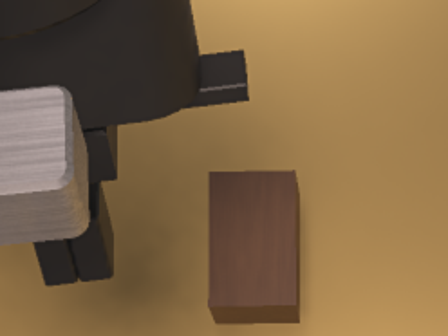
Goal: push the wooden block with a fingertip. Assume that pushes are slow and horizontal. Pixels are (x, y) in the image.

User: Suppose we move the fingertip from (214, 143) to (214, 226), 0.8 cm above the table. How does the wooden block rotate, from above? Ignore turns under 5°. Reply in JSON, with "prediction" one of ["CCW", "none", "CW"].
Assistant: {"prediction": "CCW"}
